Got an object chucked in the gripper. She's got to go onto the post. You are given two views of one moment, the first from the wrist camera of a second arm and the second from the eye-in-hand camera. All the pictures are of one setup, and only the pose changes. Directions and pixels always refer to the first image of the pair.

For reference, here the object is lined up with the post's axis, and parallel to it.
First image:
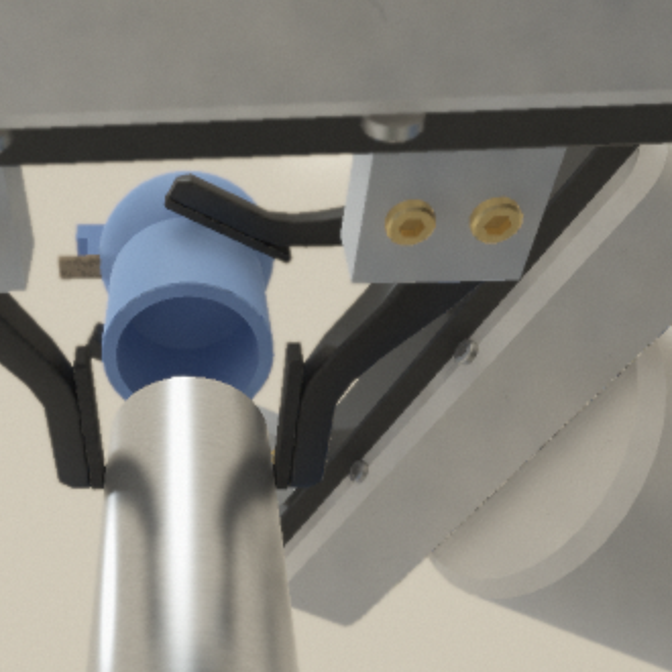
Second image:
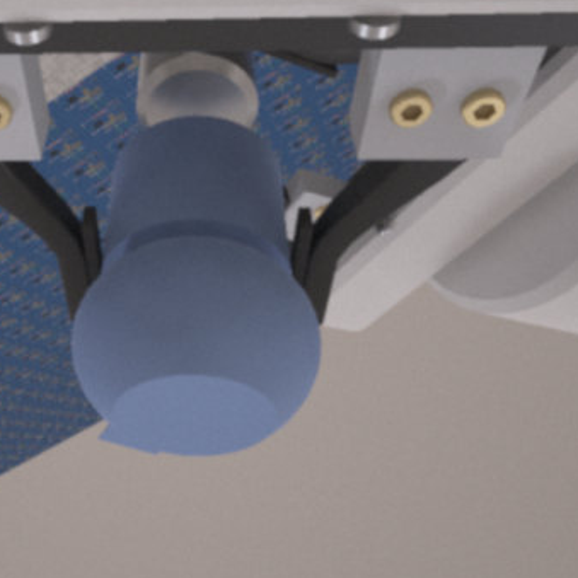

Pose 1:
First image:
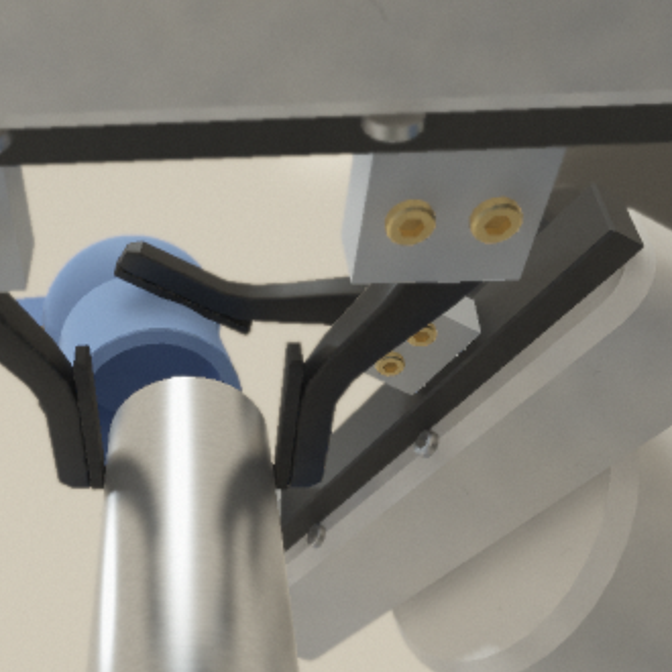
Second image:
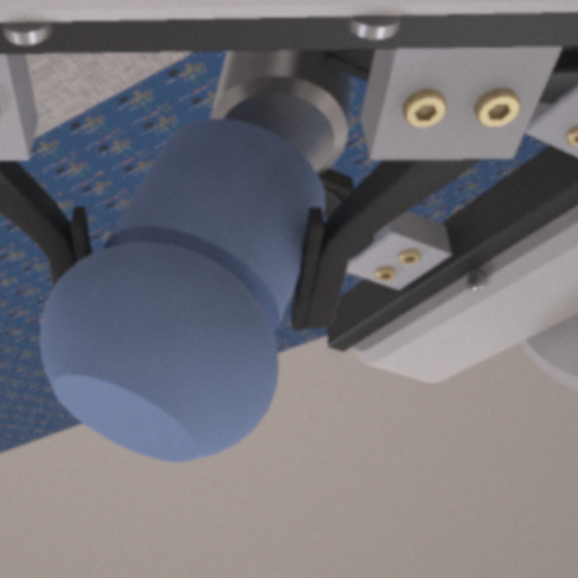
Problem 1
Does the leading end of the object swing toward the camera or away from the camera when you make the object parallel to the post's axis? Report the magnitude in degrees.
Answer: 9° away
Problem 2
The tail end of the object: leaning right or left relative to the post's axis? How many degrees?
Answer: 9° left
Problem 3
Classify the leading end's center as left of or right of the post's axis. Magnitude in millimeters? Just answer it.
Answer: 5.4 mm left
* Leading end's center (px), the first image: (154, 411)
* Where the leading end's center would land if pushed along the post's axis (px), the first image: (153, 444)

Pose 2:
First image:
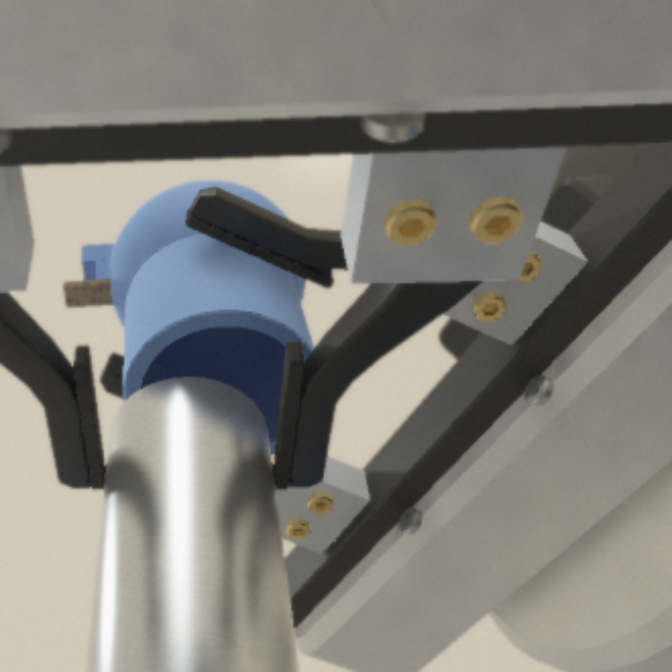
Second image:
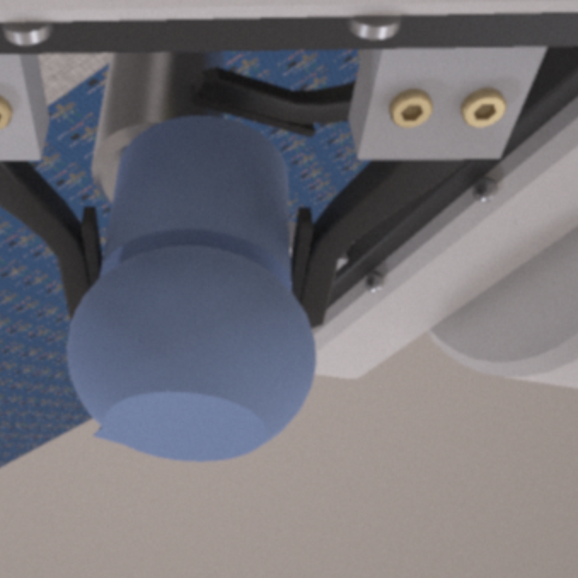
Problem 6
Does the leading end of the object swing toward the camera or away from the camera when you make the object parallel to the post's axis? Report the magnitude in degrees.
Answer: 0°
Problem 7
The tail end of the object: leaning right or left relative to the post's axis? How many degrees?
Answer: 2° left
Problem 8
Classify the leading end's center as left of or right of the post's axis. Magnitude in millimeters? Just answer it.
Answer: 5.3 mm right
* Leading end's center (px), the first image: (222, 395)
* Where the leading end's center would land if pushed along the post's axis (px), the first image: (222, 398)

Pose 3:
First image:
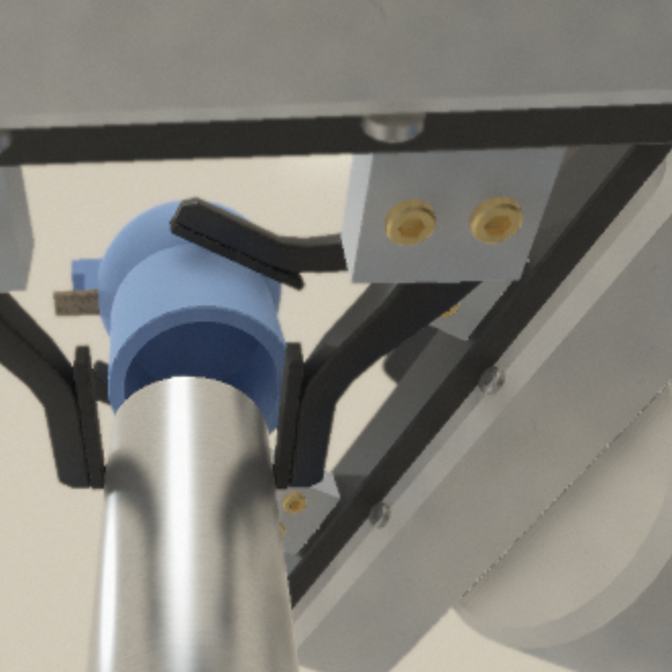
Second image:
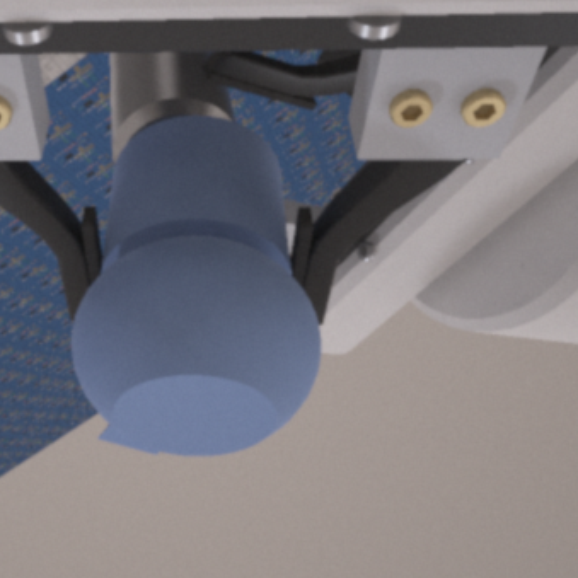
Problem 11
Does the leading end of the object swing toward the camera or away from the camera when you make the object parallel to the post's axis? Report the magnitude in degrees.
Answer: 5° away
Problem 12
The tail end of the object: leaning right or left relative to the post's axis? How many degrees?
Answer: 3° left
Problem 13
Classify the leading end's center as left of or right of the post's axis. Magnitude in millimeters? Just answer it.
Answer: 2.1 mm right
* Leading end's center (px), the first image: (201, 389)
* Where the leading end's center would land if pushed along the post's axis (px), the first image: (202, 421)

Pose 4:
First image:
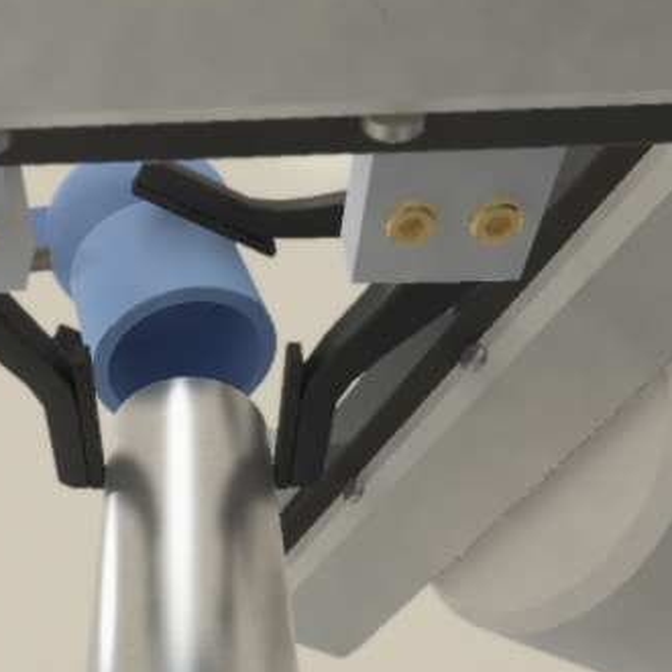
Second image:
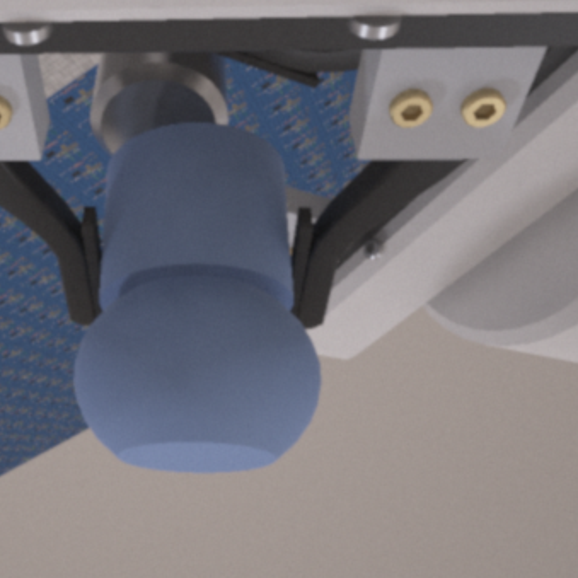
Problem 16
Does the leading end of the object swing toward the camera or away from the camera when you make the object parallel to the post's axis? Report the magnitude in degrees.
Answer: 8° toward
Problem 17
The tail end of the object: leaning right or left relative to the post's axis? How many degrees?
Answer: 13° left
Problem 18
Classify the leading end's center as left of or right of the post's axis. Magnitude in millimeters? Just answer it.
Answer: 0.3 mm left
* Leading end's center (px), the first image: (185, 363)
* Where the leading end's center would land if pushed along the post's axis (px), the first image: (185, 393)
